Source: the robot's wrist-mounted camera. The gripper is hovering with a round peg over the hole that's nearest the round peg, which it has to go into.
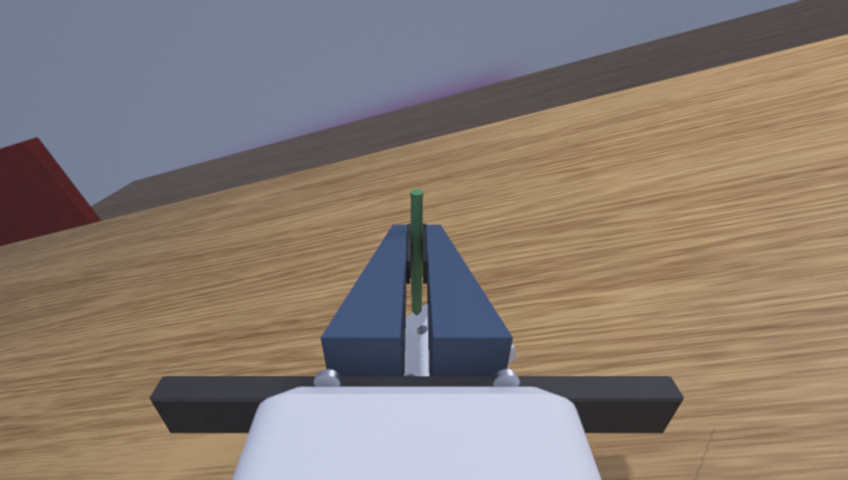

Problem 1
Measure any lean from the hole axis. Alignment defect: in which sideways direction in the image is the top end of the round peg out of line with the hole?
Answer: Right

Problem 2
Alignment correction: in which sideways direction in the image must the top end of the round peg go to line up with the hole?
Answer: Left

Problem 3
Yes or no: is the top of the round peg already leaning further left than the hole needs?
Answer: no

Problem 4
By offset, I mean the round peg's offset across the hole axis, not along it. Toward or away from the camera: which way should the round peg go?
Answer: Toward the camera

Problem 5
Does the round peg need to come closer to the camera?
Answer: Yes.

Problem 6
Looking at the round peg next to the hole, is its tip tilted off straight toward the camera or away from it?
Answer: Its tip is tilted off away from the camera.

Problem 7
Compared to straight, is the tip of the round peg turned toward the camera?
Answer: No
